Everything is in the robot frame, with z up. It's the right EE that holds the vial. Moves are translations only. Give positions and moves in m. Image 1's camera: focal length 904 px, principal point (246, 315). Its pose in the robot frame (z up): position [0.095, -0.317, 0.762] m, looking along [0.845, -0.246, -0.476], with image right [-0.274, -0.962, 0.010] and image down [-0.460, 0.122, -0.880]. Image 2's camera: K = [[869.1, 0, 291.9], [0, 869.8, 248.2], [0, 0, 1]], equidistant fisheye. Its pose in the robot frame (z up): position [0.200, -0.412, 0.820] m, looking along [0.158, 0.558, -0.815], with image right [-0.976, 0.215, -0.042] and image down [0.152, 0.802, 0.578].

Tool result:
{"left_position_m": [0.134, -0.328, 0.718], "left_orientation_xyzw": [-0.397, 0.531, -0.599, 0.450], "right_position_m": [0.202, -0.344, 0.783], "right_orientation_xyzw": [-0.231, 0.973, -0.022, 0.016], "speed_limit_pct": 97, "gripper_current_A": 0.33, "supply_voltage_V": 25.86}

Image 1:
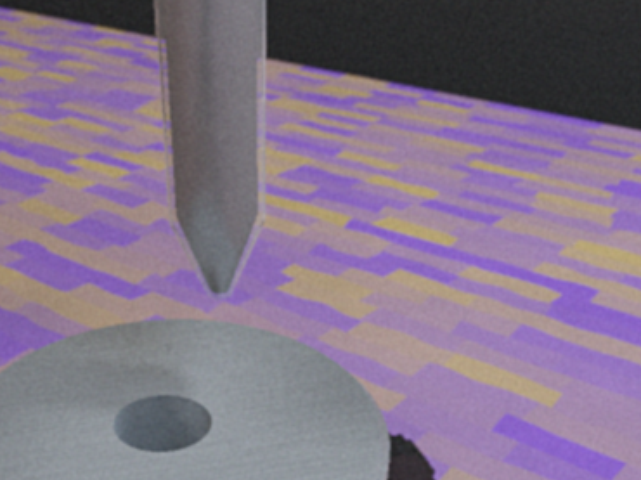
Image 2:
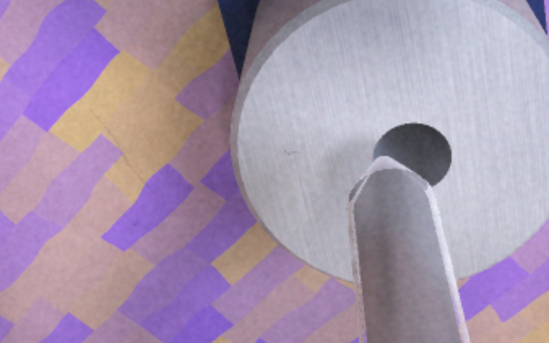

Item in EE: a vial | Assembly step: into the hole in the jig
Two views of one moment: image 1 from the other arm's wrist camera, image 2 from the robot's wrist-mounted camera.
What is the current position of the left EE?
[0.134, -0.328, 0.718]

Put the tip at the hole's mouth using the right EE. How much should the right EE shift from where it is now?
[-0.004, 0.010, -0.017]
